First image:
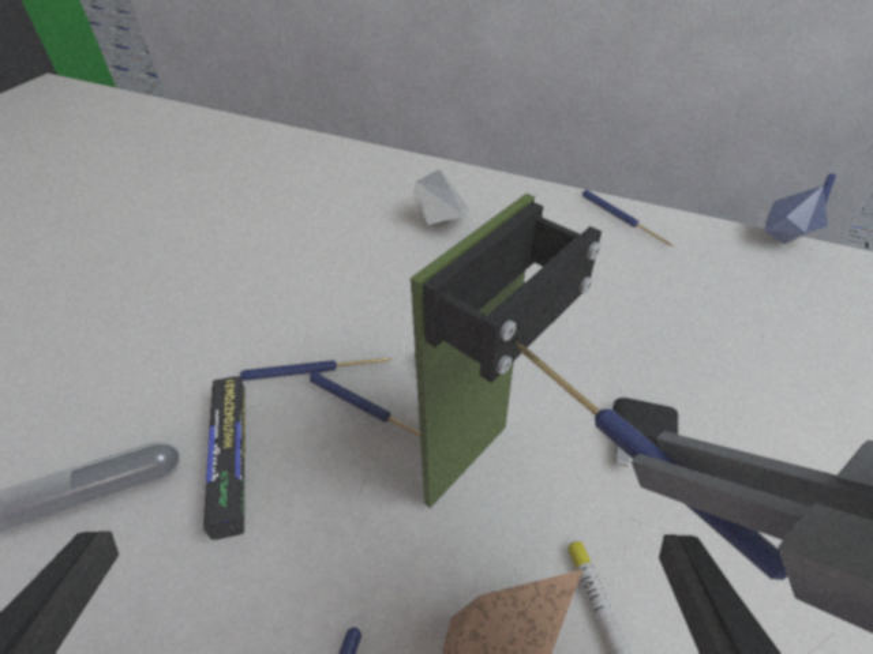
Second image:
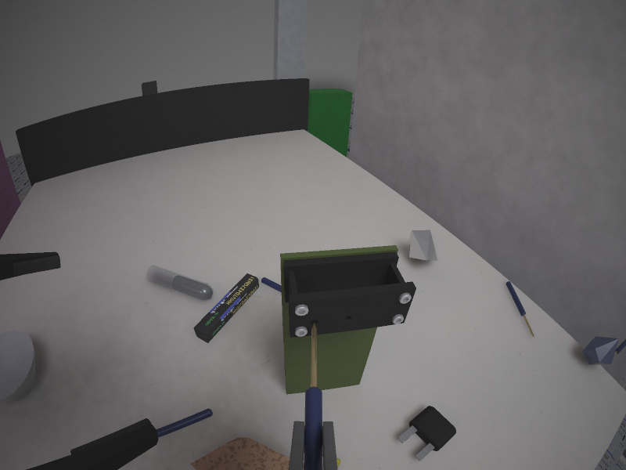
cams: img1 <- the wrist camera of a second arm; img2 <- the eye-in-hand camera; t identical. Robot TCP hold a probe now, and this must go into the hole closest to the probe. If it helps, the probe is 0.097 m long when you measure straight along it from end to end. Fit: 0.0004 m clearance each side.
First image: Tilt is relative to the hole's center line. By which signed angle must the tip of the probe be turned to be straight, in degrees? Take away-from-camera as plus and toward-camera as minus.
-4°
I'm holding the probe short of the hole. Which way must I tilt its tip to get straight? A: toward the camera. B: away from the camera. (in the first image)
A
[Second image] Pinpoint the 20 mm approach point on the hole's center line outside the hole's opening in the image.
(321, 354)
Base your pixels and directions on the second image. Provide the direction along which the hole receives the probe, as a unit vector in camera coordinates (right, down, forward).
[-0.16, -0.57, 0.80]
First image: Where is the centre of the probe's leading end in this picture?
(515, 342)
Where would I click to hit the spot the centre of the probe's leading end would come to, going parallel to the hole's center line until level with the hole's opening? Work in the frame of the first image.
(514, 342)
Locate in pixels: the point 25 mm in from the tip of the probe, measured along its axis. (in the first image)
(570, 390)
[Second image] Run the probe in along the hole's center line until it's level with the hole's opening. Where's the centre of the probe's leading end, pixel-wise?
(314, 322)
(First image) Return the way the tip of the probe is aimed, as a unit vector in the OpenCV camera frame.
[-0.63, -0.59, 0.51]
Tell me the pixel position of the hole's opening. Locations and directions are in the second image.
(314, 322)
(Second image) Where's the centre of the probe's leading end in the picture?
(314, 323)
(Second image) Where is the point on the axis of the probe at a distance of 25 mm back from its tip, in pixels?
(313, 366)
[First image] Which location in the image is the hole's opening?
(515, 341)
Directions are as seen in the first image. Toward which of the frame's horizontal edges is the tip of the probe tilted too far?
Toward the top edge
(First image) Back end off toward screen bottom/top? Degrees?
Toward screen bottom, 10°
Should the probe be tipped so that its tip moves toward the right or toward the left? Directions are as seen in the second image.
Its tip should move toward the left.
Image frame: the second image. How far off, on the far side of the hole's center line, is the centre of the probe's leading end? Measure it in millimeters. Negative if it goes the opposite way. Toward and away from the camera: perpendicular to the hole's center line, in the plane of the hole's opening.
0.3
